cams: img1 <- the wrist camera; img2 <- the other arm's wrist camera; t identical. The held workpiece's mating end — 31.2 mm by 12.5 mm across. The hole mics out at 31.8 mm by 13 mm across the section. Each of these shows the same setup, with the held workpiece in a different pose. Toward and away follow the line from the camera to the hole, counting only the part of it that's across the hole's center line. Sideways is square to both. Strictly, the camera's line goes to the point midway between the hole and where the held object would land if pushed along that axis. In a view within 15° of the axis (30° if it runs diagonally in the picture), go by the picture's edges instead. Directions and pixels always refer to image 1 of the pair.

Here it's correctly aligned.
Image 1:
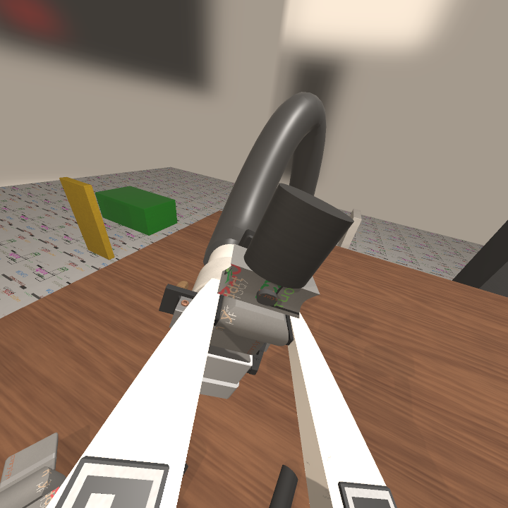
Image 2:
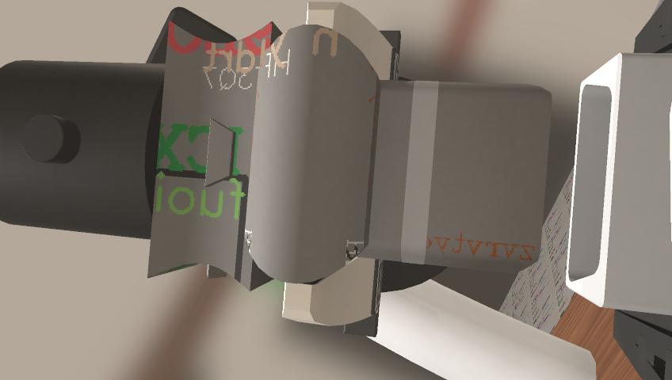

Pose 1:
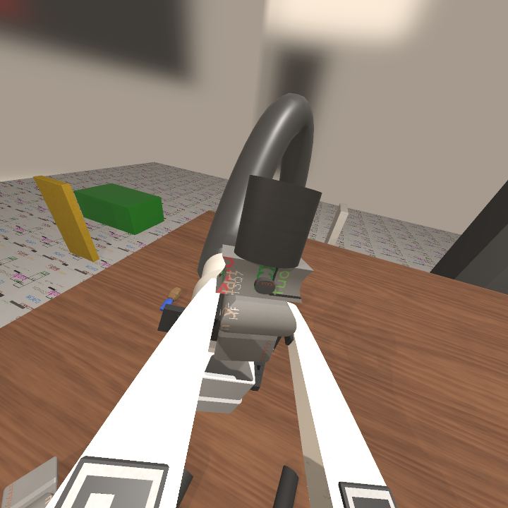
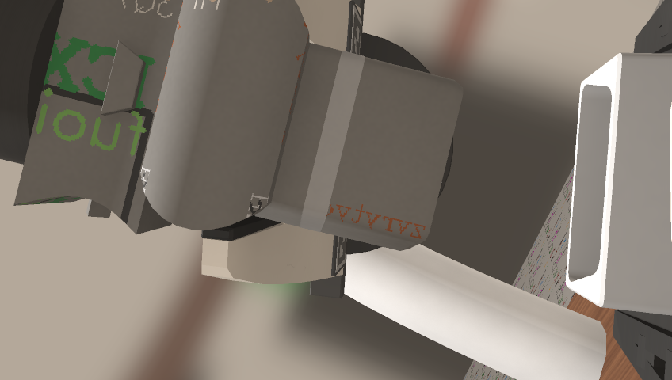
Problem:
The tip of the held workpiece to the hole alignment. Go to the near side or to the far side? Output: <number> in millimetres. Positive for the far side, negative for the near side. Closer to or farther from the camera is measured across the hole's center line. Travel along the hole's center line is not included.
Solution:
2.5
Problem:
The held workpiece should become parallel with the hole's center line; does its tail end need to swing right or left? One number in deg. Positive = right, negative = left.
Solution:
15
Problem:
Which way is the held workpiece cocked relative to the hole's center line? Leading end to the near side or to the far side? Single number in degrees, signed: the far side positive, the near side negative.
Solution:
-6
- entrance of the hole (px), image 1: [230, 367]

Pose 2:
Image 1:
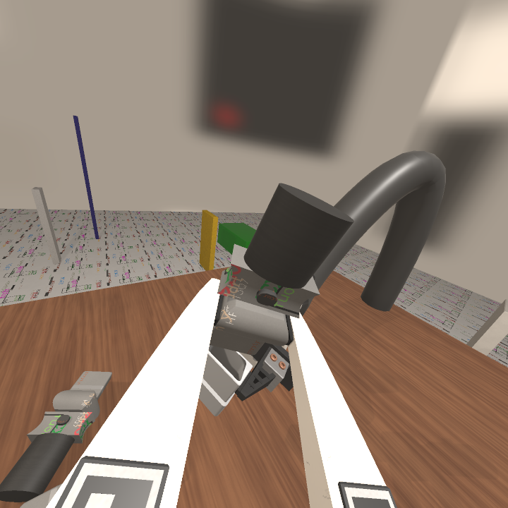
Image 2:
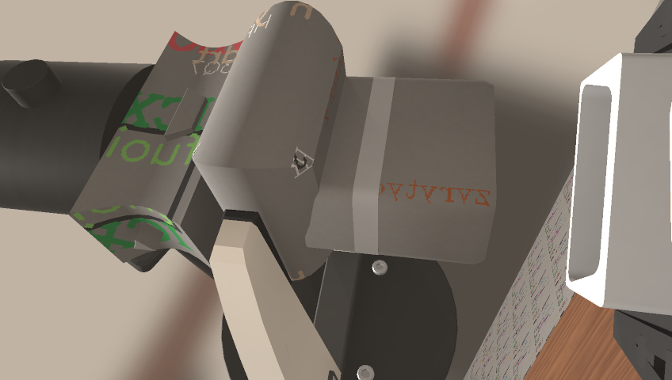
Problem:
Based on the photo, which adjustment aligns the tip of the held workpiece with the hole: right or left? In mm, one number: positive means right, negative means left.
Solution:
2.2
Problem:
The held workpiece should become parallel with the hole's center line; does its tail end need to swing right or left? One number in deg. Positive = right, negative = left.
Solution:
0
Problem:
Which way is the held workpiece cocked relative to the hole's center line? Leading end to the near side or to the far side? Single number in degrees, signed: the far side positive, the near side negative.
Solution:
0
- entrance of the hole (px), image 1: [226, 355]

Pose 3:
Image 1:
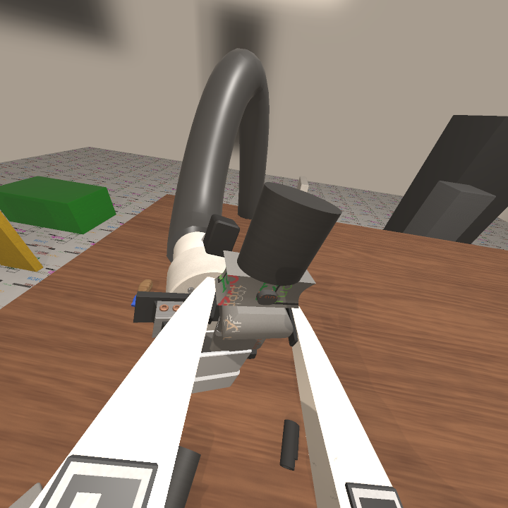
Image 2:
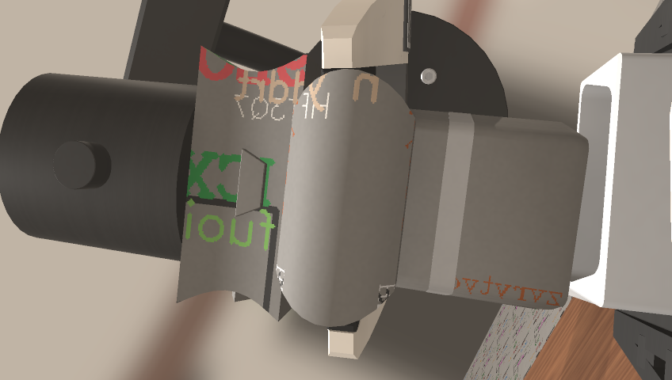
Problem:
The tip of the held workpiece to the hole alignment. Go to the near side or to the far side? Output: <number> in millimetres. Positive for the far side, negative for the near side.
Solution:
-2.5
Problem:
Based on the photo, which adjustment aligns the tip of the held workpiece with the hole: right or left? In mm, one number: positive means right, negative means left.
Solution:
-5.7
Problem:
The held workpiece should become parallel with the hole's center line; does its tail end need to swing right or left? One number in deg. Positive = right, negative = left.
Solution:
2
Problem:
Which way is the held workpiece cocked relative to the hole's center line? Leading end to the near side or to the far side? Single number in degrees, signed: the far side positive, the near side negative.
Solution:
1
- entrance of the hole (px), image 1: [223, 341]

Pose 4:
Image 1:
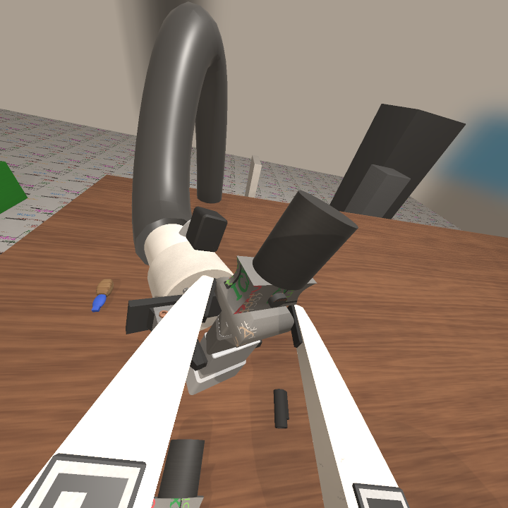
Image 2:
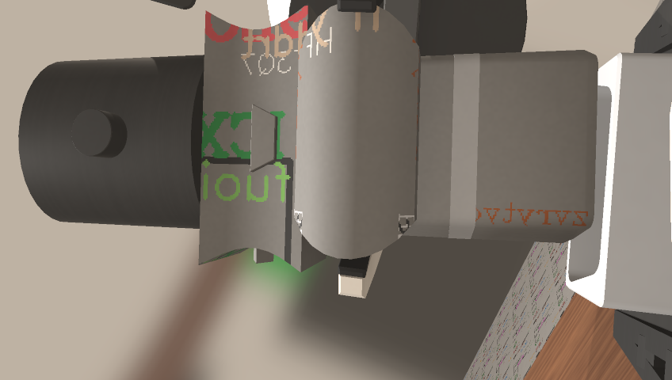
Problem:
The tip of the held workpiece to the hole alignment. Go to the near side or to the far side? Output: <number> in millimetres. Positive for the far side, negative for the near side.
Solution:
4.8
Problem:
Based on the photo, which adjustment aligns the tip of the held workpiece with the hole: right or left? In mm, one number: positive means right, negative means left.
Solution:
3.0
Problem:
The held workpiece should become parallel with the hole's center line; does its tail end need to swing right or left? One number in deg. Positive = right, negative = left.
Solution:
-3
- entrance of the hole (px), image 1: [234, 337]

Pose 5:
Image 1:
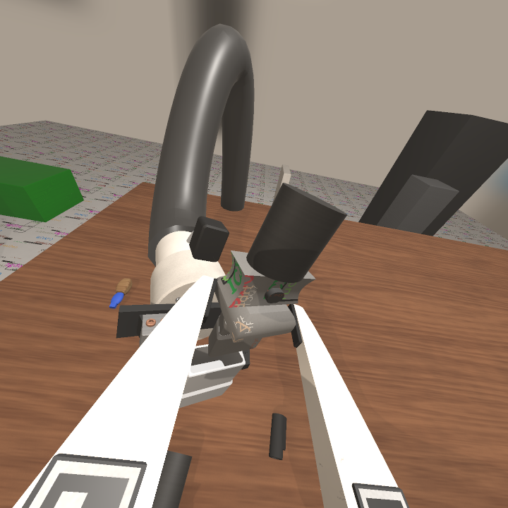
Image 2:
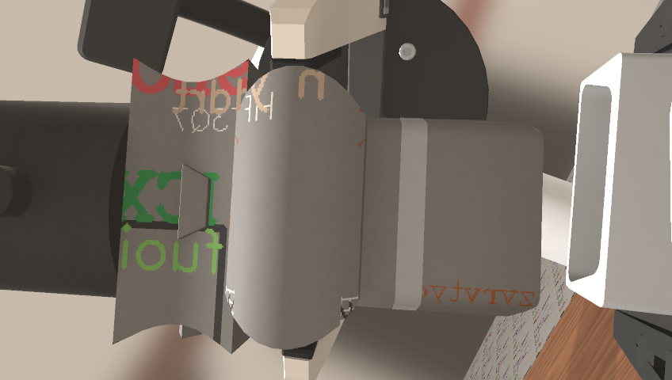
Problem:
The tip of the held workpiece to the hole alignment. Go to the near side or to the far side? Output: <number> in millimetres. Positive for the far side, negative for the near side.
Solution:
-6.0
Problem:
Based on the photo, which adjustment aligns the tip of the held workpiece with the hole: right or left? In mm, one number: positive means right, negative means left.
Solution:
-2.6
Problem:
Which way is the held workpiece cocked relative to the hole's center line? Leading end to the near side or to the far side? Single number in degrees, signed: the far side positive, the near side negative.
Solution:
-5
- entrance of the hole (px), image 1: [216, 355]
